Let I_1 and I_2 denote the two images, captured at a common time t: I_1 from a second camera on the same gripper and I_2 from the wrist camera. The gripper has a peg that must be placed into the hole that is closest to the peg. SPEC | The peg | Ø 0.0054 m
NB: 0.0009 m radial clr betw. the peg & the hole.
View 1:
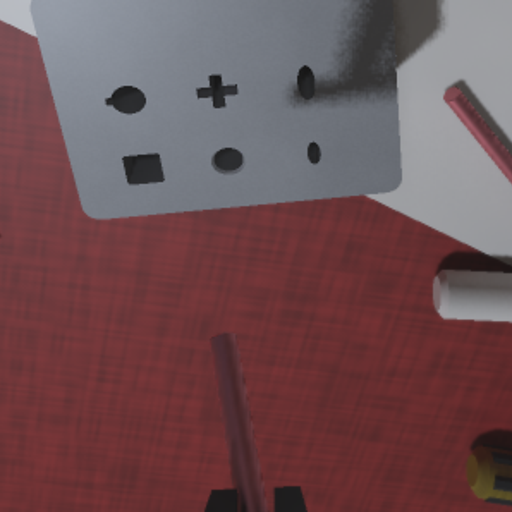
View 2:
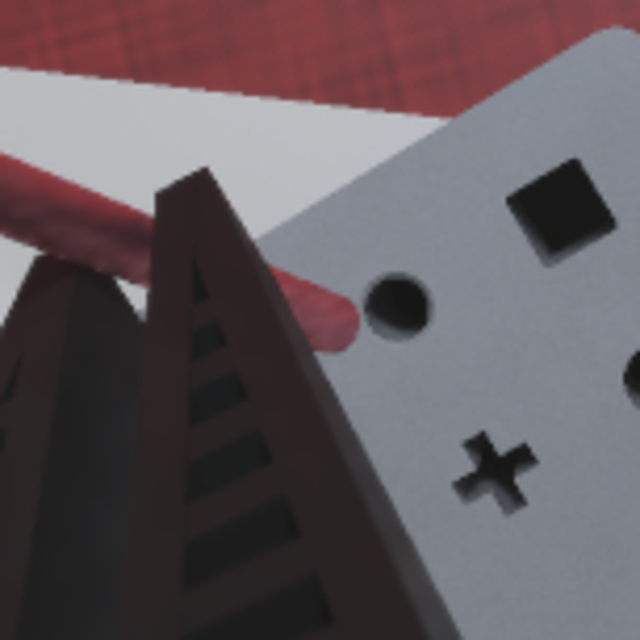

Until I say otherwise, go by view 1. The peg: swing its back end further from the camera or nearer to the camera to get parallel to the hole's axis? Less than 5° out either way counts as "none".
Nearer
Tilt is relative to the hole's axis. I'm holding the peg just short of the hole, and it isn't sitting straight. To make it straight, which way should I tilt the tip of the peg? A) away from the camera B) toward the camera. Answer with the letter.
A
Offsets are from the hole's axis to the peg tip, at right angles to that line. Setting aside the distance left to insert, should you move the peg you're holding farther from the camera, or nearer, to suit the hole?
Nearer
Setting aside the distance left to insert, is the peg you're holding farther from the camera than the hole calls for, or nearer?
Farther
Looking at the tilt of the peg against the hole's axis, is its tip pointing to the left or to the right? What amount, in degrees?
13° left
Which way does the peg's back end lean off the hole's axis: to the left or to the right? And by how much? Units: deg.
13° right
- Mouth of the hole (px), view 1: (228, 161)
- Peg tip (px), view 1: (222, 336)
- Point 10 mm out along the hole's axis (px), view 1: (227, 191)
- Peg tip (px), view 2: (333, 325)
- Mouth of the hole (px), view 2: (396, 310)
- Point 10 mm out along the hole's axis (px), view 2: (387, 317)
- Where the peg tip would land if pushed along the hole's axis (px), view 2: (384, 288)
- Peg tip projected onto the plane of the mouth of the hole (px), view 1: (229, 169)
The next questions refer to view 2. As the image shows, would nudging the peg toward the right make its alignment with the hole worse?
No
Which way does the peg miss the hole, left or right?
left
